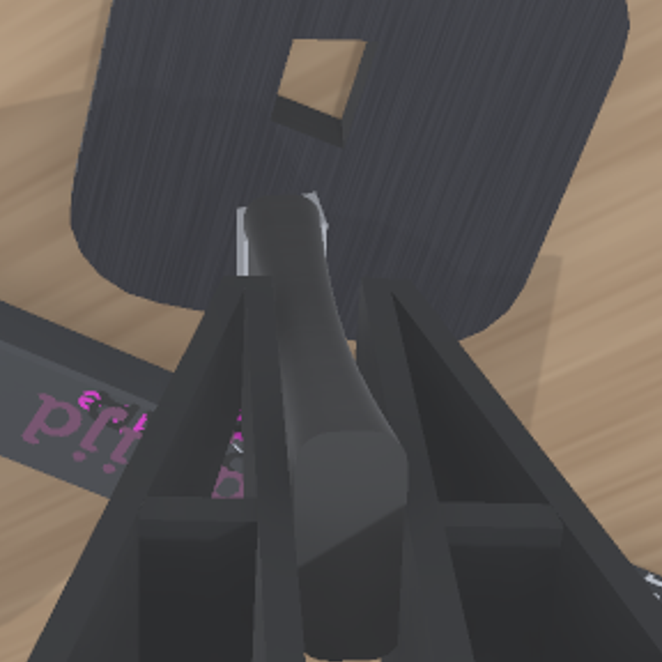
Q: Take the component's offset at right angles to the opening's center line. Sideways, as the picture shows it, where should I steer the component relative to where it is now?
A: Further right
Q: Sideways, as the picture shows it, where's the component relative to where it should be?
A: Too far left
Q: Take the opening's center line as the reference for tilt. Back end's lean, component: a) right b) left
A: a
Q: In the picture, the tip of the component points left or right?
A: left
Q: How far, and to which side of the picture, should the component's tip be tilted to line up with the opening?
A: 5° to the right
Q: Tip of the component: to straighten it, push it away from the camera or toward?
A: Toward
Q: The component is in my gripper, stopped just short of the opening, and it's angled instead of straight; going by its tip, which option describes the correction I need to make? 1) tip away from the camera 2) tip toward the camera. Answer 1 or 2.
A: 2
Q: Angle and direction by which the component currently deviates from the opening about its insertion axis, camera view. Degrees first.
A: 13° counterclockwise
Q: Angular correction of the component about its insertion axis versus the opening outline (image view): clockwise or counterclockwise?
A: clockwise
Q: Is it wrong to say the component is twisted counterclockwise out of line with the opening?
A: No
